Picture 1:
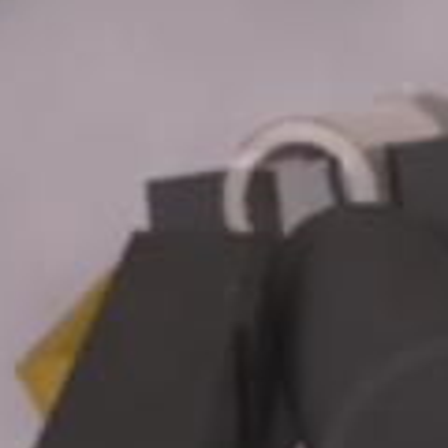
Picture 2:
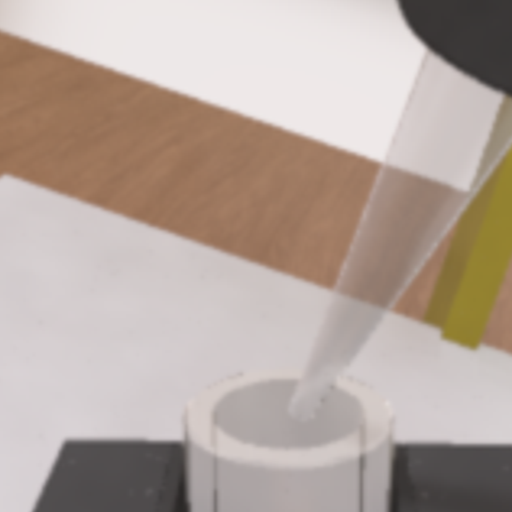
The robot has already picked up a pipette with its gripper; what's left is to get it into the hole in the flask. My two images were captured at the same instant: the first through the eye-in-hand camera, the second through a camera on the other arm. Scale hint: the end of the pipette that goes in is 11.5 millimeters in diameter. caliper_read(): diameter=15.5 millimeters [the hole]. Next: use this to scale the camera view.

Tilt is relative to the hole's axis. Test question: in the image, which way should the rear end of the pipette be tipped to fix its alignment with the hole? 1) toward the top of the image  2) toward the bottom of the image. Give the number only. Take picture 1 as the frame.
1
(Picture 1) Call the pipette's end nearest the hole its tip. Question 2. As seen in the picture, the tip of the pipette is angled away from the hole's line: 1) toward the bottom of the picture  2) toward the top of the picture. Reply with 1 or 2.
2
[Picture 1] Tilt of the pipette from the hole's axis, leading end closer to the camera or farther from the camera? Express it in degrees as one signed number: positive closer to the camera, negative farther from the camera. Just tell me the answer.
-22
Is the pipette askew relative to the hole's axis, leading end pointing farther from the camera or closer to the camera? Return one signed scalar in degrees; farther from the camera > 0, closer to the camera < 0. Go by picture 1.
22
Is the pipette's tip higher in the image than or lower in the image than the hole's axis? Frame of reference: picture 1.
Lower
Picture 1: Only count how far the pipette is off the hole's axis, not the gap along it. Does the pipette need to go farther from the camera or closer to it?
Farther from the camera, by 0.9 mm.
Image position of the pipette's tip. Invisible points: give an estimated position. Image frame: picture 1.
[307, 210]
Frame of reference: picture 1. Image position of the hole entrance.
[298, 200]
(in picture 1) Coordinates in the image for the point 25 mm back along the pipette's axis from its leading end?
[332, 255]
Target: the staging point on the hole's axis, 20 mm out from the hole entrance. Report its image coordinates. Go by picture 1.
[245, 217]
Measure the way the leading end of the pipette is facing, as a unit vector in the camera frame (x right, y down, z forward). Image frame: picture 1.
[-0.16, -0.05, 0.99]
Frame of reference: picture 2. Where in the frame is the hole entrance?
[288, 412]
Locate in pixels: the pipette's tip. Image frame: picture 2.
[299, 413]
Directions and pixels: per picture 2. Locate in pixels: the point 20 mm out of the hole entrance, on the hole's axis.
[288, 226]
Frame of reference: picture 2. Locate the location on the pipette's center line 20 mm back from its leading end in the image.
[384, 257]
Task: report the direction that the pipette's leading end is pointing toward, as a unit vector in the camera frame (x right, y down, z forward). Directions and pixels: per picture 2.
[-0.40, 0.81, 0.44]
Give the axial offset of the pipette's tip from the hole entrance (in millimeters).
0.6
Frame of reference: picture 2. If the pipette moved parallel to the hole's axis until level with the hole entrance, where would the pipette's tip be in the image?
[299, 418]
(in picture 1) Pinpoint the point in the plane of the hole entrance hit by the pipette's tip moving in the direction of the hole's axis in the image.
[308, 209]
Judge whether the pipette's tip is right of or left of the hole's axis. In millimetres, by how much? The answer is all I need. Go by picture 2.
1.1 mm right
